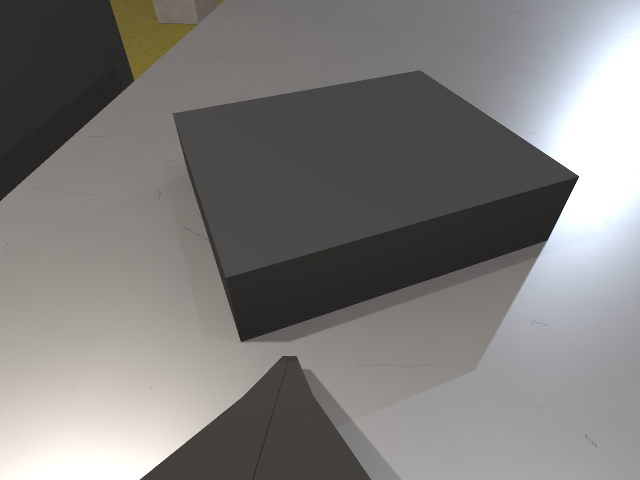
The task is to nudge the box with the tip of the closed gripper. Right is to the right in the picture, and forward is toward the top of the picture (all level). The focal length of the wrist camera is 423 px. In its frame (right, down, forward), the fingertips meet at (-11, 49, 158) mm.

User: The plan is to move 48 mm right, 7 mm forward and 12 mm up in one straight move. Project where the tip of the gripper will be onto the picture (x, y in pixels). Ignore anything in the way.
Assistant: (420, 334)

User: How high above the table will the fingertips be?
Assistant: 16 mm

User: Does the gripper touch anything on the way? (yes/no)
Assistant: no
